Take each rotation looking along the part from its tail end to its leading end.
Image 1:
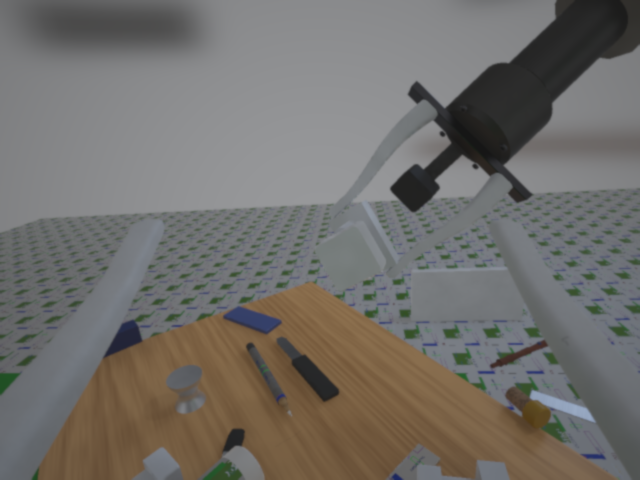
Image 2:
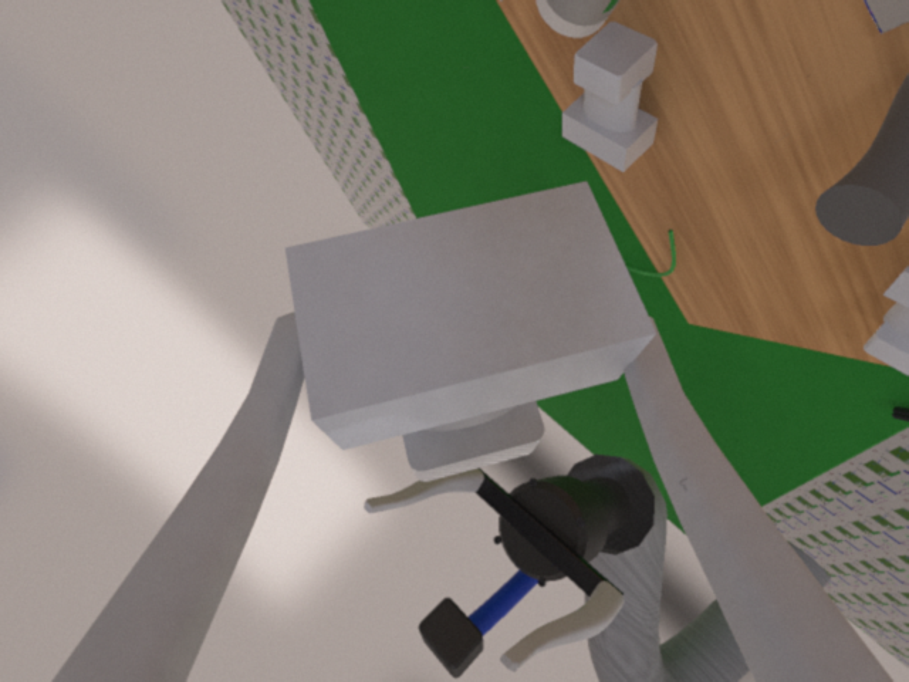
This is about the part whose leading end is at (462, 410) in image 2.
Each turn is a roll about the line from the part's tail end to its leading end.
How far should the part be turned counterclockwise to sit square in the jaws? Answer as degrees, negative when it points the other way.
-15
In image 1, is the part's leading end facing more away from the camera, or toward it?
toward
